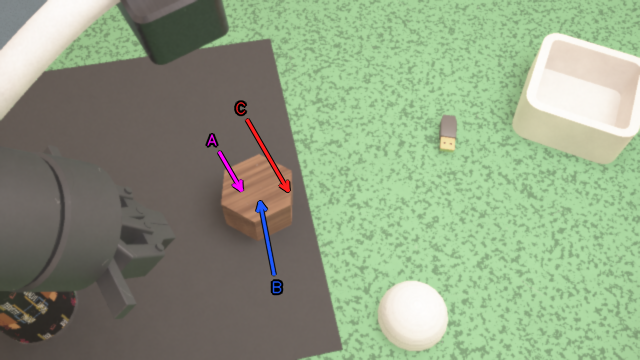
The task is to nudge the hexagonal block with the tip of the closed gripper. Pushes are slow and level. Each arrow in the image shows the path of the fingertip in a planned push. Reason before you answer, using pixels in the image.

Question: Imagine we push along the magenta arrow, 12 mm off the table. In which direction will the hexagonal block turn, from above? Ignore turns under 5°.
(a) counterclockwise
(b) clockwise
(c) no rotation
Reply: Center of mass: (258, 197)
Path: (219, 152) to (241, 189)
Looking along the push, its line passes 8 mm right of the center of mass.
Pushing on the right turns it counterclockwise.
Answer: a
